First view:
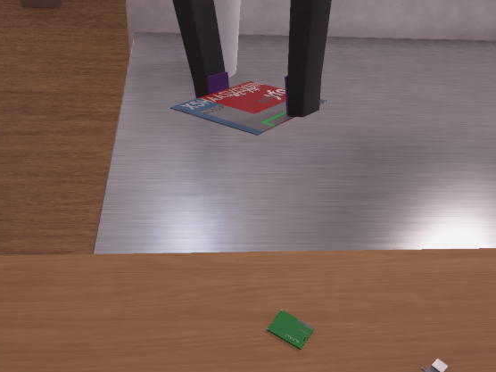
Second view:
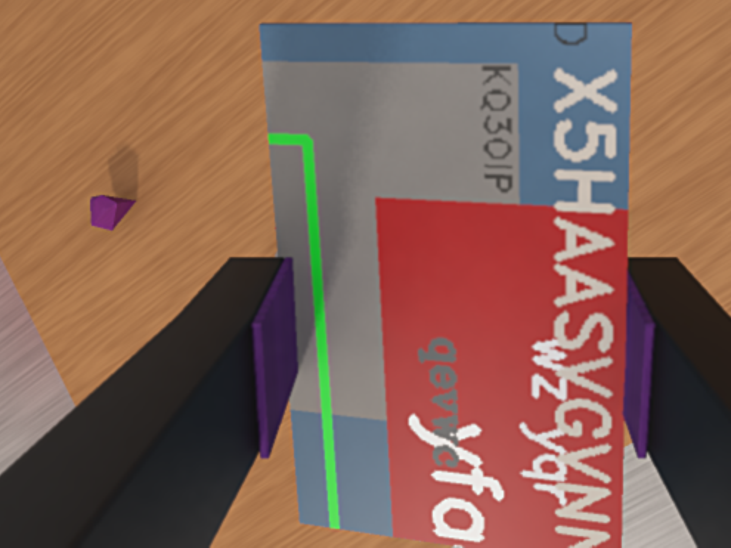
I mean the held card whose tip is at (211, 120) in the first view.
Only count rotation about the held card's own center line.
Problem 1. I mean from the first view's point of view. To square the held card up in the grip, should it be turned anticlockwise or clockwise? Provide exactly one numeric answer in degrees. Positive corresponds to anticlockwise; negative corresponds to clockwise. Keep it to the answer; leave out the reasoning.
+13
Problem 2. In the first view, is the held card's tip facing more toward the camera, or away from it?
Toward
